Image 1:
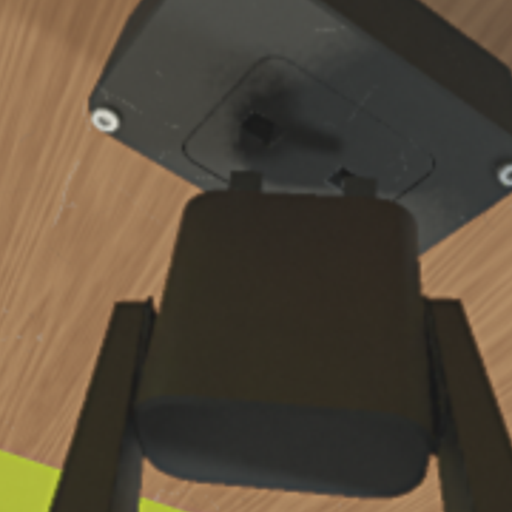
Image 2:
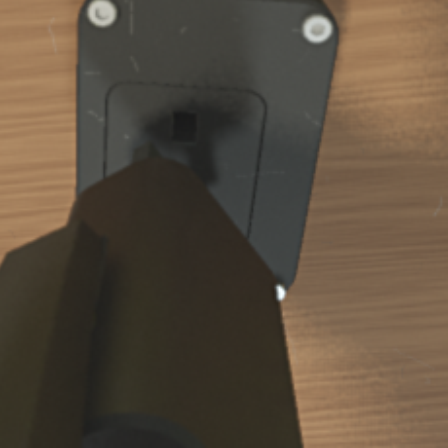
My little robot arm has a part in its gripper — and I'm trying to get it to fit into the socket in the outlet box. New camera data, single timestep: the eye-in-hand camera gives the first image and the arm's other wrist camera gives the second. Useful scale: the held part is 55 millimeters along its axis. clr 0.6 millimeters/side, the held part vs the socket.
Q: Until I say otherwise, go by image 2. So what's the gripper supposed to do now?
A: Twist the part 37° clockwise, as seen from its back end. Then guide it straight in.
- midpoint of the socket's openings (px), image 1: (306, 157)
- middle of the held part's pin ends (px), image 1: (303, 179)
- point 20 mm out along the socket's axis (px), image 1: (297, 230)
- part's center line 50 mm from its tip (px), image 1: (282, 421)
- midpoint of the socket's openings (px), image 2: (180, 170)
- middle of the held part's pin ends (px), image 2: (180, 190)
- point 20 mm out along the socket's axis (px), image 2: (177, 241)
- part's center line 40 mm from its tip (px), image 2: (170, 398)
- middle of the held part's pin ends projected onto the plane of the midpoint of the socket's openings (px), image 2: (181, 170)
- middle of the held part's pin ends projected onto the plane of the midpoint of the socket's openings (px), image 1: (305, 157)
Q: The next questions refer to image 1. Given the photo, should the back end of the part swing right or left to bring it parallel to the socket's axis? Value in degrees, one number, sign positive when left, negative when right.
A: 1
